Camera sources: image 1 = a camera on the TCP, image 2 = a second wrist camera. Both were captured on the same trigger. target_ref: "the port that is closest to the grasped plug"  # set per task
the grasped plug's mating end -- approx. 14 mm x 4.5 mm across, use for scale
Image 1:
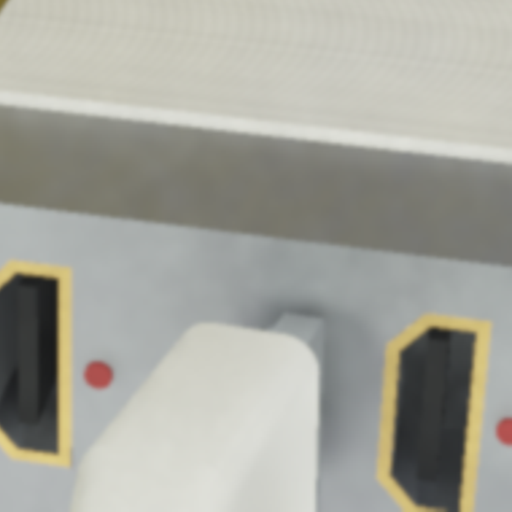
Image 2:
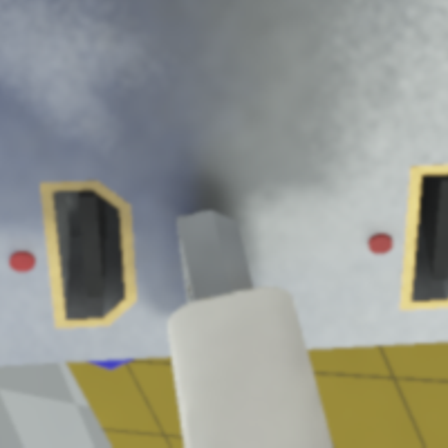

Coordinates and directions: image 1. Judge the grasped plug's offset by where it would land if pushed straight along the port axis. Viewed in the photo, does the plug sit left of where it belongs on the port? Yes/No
Yes

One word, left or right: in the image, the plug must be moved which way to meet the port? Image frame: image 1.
right

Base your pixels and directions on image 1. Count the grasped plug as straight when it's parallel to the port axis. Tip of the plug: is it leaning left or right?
Right.

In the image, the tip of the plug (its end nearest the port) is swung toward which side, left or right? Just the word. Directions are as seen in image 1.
right

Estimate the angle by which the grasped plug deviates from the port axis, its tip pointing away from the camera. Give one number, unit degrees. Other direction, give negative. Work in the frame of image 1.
8

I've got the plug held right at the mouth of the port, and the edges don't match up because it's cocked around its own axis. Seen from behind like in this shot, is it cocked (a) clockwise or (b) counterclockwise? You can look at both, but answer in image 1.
b
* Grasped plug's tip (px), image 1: (290, 410)
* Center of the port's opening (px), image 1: (431, 418)
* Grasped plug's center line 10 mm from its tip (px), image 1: (243, 483)
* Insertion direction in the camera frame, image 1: [0.18, -0.34, 0.92]
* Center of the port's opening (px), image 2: (91, 256)
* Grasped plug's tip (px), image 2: (211, 262)
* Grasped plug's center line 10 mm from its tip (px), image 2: (237, 376)
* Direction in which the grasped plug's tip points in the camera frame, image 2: [-0.23, -0.67, 0.70]
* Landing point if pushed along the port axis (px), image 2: (210, 250)
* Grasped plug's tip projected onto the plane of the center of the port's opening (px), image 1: (292, 399)
